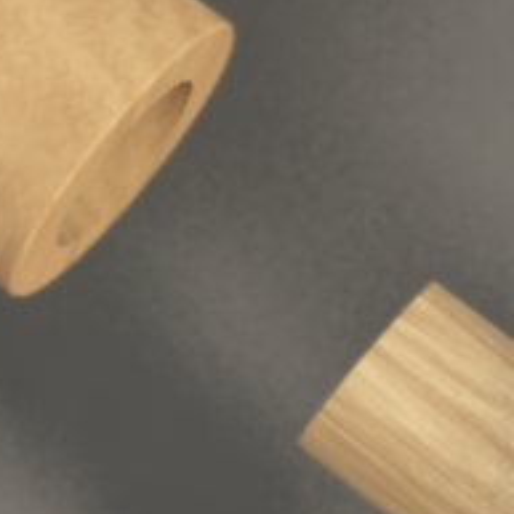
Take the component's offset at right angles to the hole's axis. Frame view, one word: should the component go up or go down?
up
